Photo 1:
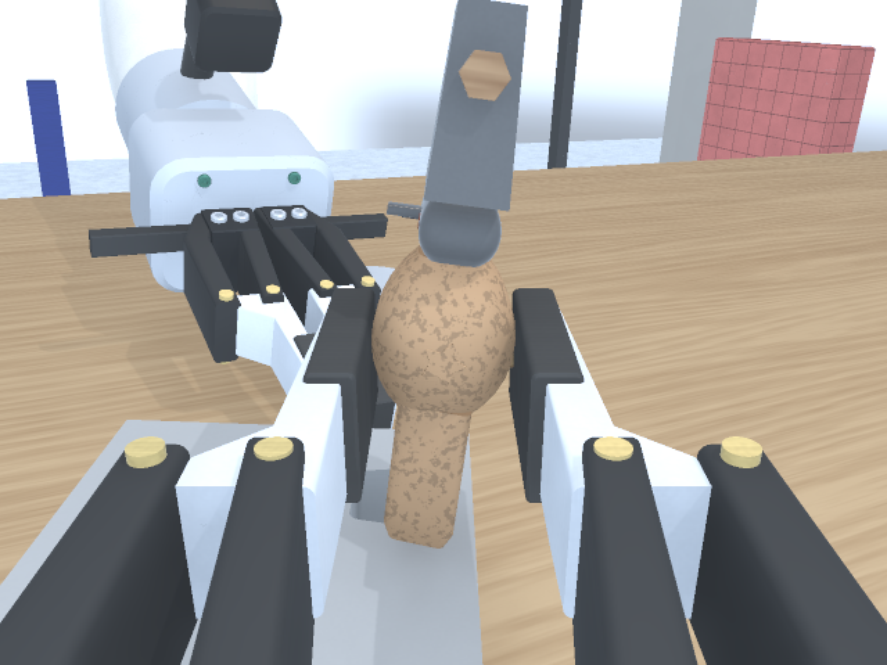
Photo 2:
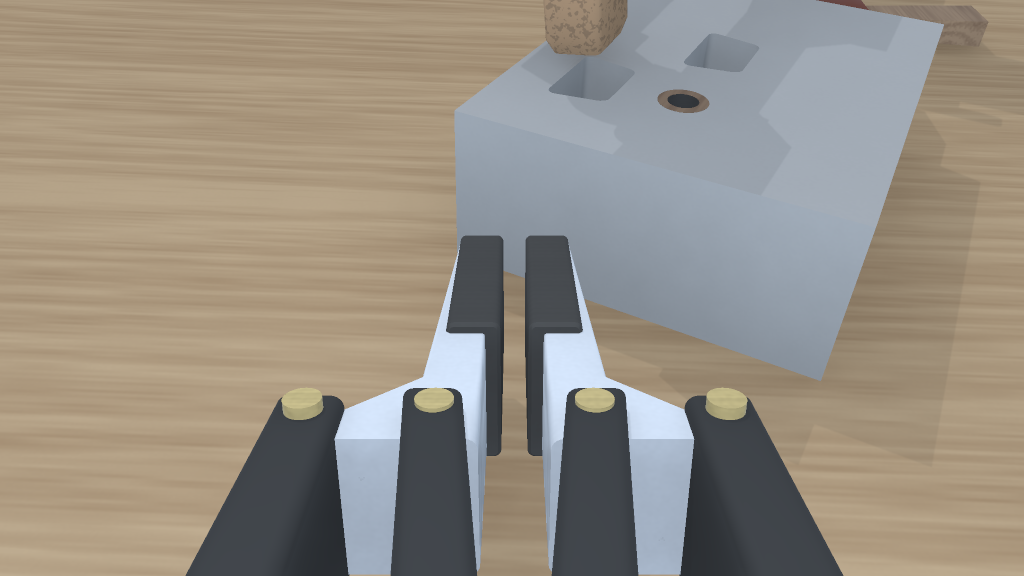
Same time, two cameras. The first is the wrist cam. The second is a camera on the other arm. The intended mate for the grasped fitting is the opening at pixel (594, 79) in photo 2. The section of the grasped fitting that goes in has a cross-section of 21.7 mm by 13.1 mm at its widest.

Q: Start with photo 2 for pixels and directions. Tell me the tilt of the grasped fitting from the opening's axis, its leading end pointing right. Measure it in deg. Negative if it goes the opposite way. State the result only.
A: 6
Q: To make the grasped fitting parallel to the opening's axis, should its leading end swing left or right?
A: left
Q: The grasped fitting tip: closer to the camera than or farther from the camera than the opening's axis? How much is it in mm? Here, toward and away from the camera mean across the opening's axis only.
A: 15 mm farther
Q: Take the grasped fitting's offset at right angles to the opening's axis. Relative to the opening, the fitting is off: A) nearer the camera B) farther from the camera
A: B
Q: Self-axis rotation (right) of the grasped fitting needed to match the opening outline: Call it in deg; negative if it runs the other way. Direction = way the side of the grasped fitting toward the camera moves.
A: 0
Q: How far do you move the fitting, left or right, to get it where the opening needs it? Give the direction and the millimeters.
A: 2 mm right
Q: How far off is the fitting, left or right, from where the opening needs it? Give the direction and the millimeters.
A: 2 mm left
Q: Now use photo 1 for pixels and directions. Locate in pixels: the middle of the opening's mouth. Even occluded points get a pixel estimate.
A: (384, 494)
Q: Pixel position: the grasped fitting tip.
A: (417, 520)
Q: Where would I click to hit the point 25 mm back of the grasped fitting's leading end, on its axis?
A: (432, 405)
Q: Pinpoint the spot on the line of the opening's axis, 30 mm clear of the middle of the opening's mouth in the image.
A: (386, 367)
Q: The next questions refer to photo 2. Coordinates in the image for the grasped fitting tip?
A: (589, 40)
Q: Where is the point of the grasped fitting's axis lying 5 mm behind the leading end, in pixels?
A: (588, 19)
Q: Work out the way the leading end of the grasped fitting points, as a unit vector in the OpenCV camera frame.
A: [0.08, 0.77, 0.63]
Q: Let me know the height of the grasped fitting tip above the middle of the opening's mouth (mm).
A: 3
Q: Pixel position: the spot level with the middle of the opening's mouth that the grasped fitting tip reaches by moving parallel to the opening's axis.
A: (588, 51)
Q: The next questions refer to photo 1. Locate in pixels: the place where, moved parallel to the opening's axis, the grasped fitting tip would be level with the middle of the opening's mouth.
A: (416, 532)
